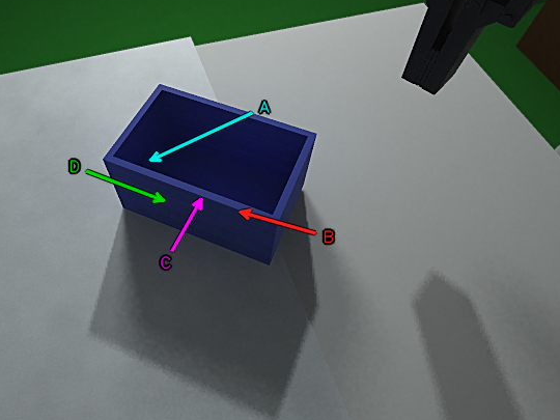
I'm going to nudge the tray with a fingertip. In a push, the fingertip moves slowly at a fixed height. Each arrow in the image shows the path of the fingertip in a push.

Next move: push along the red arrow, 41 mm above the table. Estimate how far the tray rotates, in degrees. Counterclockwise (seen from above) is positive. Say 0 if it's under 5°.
-20
